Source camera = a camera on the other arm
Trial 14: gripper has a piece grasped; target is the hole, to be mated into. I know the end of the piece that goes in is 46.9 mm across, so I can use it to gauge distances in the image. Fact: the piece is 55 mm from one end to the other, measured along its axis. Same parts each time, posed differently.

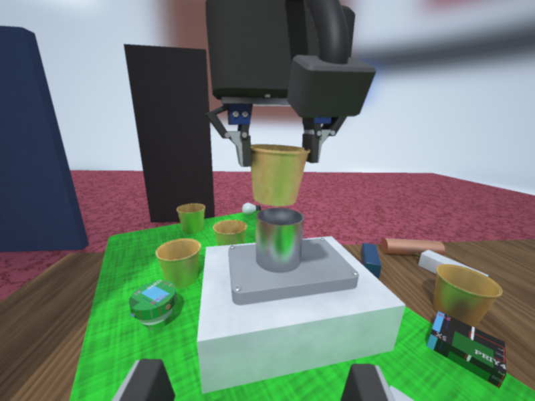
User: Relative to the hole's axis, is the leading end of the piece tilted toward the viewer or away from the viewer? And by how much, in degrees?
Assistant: Away, 1.8 degrees
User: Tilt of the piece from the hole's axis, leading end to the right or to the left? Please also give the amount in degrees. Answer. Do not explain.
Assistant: Left, 2.1 degrees
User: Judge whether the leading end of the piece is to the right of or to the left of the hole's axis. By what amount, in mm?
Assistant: Left, 6.8 mm
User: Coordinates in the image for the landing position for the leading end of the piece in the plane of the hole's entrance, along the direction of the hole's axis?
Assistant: [274, 217]

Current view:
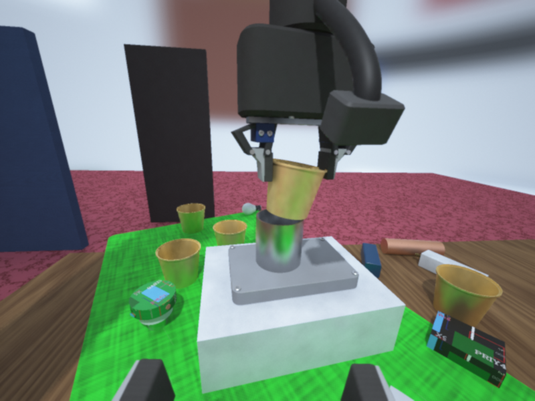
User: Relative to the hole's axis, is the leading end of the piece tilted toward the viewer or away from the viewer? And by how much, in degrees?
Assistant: Toward, 3.3 degrees
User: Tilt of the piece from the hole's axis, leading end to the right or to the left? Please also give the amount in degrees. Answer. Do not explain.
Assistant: Left, 8.9 degrees
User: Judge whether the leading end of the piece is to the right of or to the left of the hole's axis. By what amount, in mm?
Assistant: Right, 7.3 mm
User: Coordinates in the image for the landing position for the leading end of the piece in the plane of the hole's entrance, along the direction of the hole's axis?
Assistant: [286, 216]

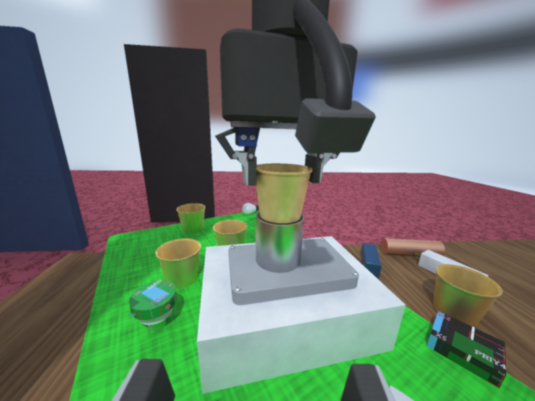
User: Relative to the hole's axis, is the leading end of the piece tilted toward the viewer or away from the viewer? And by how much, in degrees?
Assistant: 0.0 degrees
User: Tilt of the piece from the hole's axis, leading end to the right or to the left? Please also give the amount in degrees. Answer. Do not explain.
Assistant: 0.0 degrees
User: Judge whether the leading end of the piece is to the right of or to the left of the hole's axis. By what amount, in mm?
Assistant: 0.0 mm
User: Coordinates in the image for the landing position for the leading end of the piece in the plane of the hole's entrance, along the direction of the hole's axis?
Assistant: [280, 215]

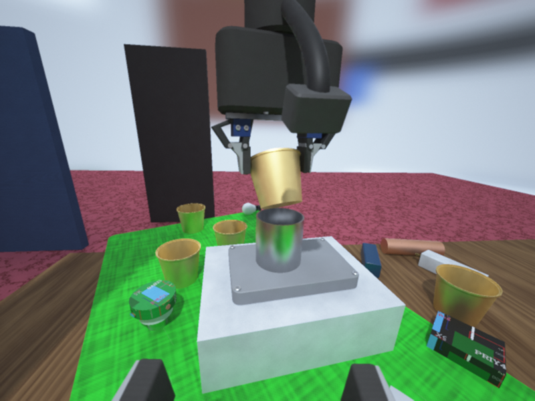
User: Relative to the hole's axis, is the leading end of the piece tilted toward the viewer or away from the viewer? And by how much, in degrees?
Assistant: Toward, 24.4 degrees
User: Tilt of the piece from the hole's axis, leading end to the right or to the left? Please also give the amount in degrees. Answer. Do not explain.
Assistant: Right, 12.8 degrees
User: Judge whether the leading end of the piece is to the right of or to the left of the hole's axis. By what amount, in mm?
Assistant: Right, 1.0 mm
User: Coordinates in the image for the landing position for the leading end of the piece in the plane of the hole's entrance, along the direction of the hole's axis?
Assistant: [281, 215]
